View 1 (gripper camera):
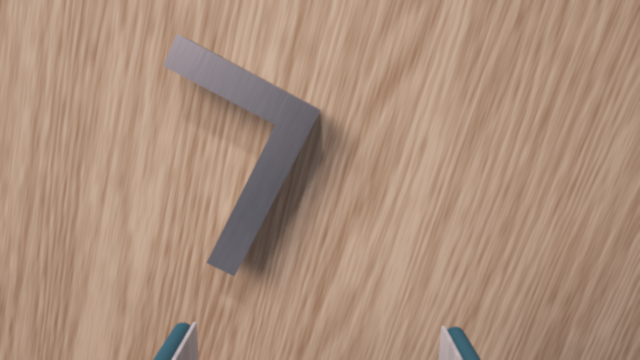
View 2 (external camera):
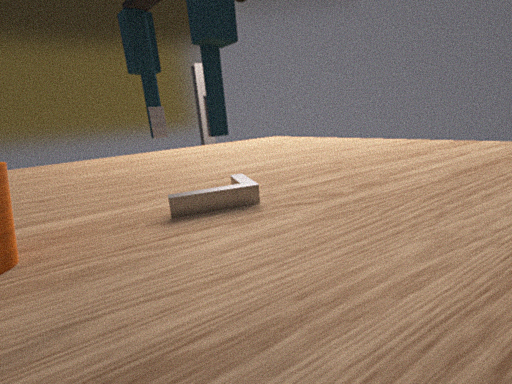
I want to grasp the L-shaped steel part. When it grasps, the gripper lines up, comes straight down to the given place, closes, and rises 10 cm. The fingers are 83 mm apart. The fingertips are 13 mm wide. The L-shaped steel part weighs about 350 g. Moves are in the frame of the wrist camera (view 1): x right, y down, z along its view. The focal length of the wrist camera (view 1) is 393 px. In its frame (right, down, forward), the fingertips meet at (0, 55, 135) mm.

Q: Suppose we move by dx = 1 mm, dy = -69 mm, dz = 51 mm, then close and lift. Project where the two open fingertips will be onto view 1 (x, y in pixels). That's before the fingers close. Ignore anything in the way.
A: (233, 149) and (409, 152)

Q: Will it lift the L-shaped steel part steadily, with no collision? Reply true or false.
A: true
